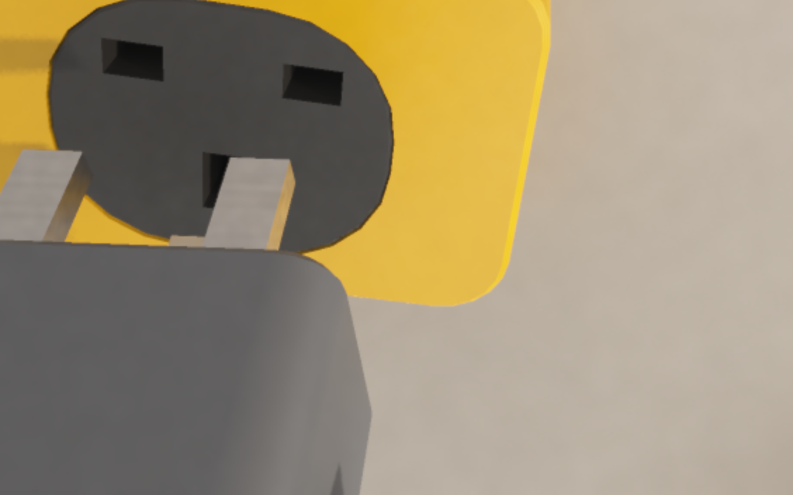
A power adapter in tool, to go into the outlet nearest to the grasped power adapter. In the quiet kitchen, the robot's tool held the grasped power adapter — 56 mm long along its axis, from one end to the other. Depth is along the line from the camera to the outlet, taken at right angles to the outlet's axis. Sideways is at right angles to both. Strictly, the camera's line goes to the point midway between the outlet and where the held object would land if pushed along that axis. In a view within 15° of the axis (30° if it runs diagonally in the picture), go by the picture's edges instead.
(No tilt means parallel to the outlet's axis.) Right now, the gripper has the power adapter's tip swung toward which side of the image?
Left

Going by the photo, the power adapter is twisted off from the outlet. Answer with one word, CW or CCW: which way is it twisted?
CCW

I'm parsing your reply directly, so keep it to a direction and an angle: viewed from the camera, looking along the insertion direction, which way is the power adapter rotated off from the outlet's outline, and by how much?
counterclockwise 8°

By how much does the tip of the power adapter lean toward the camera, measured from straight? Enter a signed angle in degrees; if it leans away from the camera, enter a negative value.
15°

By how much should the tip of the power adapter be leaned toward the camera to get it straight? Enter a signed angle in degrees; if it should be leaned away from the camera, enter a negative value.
-15°
